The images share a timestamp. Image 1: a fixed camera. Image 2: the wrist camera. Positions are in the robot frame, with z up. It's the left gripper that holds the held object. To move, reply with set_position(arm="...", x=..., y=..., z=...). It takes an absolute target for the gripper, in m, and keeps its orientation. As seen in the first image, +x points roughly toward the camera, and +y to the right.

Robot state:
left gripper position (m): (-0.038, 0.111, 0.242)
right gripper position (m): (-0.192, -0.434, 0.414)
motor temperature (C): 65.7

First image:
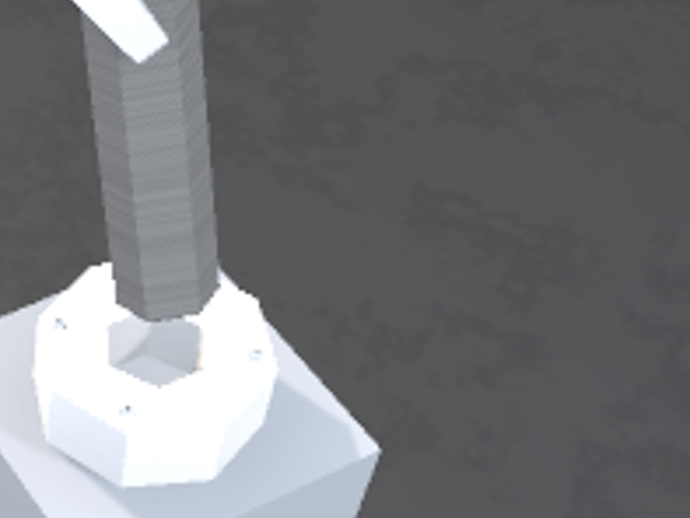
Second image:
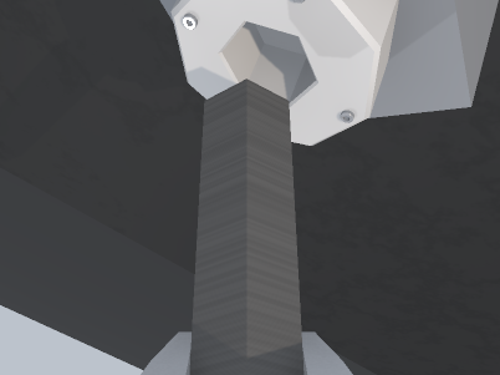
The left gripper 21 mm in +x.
set_position(arm="left", x=-0.017, y=0.111, z=0.242)
